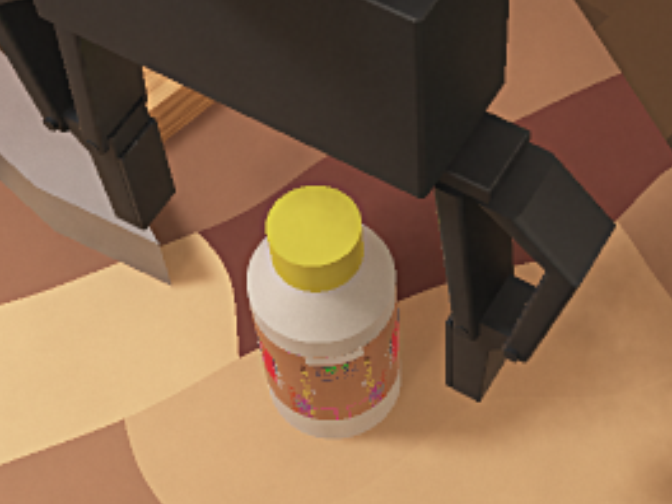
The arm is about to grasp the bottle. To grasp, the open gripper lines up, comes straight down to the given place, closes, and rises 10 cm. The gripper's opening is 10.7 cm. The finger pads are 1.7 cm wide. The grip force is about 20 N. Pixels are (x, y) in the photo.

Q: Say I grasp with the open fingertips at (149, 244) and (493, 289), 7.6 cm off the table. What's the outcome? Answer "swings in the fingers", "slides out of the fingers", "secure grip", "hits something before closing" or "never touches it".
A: secure grip
